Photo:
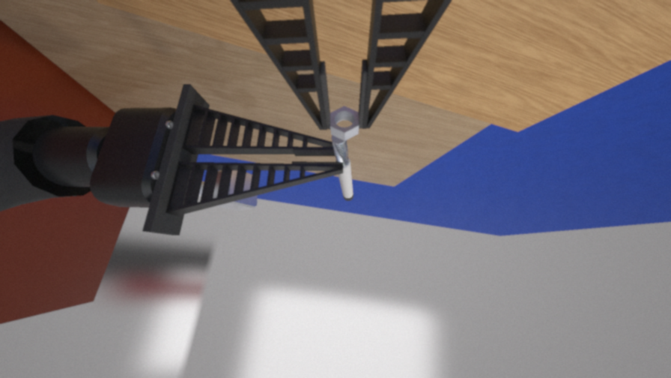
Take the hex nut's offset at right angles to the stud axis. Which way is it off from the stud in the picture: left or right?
Right
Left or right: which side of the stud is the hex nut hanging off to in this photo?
right
